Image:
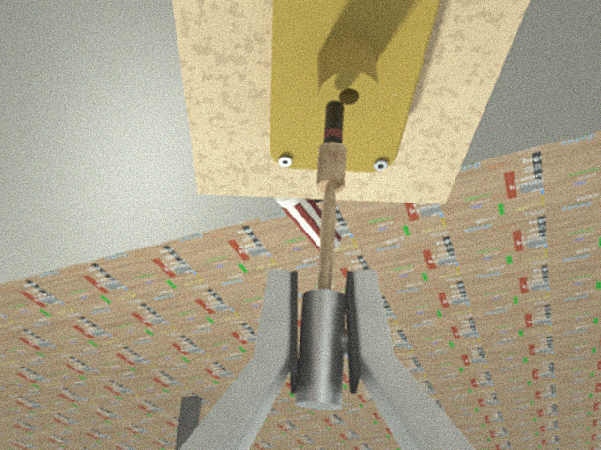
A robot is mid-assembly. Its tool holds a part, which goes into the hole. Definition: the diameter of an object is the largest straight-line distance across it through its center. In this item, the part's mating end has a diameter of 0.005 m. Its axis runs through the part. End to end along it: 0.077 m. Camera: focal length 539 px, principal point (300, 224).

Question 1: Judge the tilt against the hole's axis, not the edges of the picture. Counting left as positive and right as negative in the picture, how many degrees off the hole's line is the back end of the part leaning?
5°

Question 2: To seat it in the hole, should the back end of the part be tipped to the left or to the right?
right

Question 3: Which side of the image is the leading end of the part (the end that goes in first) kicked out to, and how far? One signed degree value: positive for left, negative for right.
-5°

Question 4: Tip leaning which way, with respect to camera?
Toward the camera.

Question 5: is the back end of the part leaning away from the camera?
yes

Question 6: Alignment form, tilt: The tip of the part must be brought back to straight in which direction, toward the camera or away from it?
The tip must be brought back 11° away from the camera.

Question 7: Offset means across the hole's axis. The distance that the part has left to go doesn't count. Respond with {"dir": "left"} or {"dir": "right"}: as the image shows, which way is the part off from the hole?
{"dir": "left"}

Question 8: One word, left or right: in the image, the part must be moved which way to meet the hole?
right
